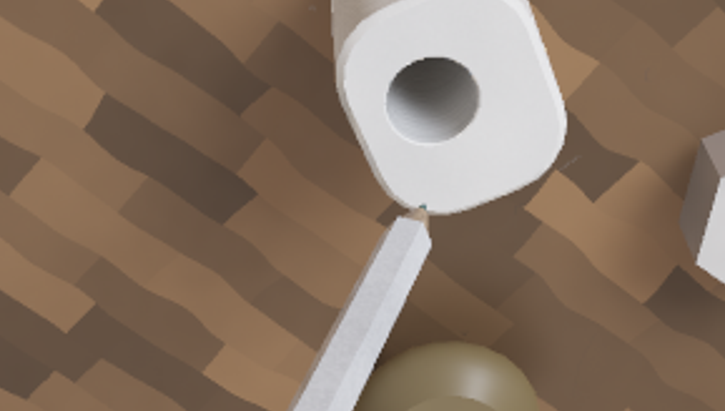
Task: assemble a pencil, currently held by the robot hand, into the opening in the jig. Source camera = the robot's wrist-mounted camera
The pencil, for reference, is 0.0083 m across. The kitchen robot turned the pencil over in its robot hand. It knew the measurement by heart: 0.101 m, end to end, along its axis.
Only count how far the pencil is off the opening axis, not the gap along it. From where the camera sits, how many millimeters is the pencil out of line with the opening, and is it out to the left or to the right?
4.0 mm, to the left

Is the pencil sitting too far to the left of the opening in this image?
Yes
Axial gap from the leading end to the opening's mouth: 2.0 mm

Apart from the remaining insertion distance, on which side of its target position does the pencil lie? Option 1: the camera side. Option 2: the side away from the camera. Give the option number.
2

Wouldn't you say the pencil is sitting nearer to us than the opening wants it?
No
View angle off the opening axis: 24.7°
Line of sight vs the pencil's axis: 29.2°
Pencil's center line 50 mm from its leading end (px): (345, 359)
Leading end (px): (424, 206)

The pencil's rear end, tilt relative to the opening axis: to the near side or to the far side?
Near side

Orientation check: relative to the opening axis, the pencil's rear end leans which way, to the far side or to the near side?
Near side
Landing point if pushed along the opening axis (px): (423, 200)
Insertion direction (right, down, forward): [0.02, -0.60, 0.80]
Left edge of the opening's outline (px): (386, 110)
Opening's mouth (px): (432, 101)
